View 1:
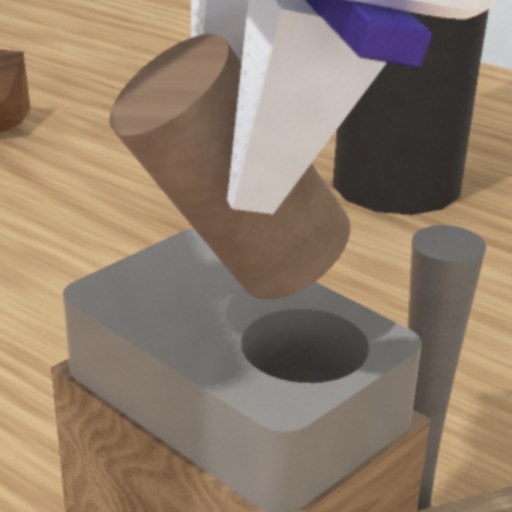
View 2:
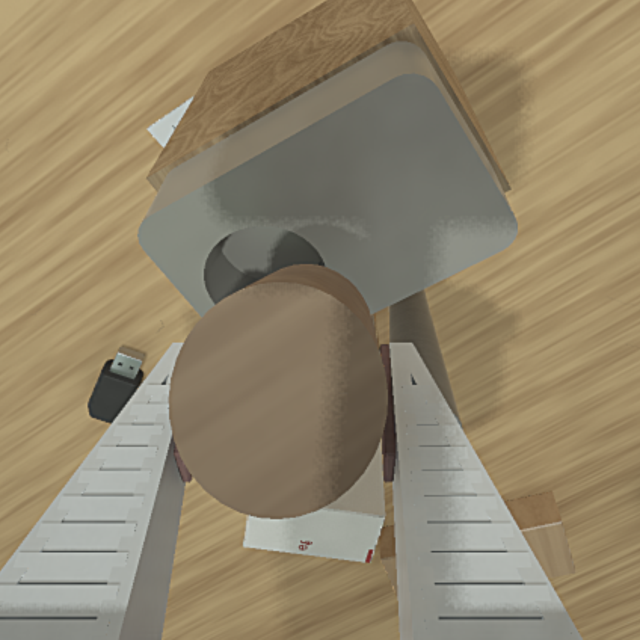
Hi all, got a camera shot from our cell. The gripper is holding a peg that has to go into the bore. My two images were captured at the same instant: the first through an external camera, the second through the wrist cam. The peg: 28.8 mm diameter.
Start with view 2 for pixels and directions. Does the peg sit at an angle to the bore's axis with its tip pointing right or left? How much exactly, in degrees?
5° right
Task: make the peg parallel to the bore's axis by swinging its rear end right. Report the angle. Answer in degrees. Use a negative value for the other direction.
5
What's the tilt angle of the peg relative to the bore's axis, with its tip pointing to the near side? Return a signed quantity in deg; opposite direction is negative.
-34
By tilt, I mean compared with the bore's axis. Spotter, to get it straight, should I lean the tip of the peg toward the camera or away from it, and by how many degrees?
Toward the camera, 34°
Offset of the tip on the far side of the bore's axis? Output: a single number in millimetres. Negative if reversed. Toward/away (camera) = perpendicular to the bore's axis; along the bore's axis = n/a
-1.8
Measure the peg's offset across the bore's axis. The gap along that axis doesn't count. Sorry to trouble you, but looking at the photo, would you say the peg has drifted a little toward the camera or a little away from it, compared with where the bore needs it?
toward
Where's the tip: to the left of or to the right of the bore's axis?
Right
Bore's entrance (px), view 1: (304, 344)
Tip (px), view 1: (293, 250)
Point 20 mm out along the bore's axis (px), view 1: (309, 269)
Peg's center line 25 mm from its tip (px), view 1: (235, 173)
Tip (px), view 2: (305, 335)
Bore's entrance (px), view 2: (265, 278)
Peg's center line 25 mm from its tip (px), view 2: (294, 358)
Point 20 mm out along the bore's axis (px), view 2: (254, 340)
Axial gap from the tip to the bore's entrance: 19.0 mm
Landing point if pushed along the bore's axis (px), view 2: (309, 277)
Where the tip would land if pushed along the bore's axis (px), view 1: (290, 319)
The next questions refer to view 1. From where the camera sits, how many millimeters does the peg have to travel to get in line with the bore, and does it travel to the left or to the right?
3.7 mm, to the right
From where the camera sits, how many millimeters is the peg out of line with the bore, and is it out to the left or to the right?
3.7 mm, to the left
